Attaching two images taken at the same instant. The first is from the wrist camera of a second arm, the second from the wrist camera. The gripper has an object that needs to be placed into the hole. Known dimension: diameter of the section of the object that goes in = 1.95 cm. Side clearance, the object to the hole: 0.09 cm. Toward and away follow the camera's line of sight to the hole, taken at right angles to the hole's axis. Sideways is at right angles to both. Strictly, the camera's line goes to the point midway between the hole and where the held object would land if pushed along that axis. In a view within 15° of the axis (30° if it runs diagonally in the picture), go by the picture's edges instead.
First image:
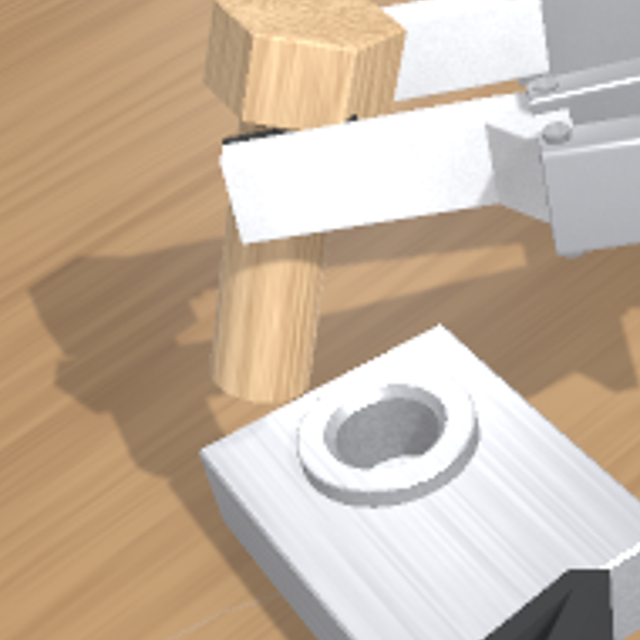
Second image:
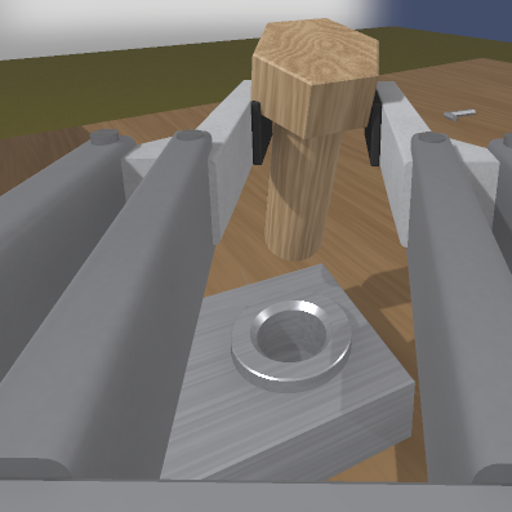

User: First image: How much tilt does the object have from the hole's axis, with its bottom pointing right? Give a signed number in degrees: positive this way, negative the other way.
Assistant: -20
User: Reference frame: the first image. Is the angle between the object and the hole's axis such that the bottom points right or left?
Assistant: left
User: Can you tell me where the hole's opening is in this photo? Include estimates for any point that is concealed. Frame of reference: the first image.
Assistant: [385, 425]
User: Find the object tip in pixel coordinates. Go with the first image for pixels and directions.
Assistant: [259, 375]
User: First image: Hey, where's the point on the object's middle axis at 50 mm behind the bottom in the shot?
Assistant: [291, 135]
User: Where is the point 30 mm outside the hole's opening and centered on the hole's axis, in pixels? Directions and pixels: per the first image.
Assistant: [354, 306]
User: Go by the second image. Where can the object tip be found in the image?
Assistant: [293, 236]
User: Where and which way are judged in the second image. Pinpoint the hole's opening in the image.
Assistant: [291, 328]
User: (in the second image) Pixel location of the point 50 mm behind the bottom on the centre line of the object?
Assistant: [309, 120]
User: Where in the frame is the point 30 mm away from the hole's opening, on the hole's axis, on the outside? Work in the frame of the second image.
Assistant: [290, 242]
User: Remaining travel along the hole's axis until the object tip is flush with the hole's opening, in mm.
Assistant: 18.8 mm
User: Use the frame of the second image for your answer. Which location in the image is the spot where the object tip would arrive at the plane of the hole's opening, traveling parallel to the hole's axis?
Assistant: [294, 283]
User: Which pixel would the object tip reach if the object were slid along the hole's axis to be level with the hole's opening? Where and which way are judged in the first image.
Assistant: [282, 447]
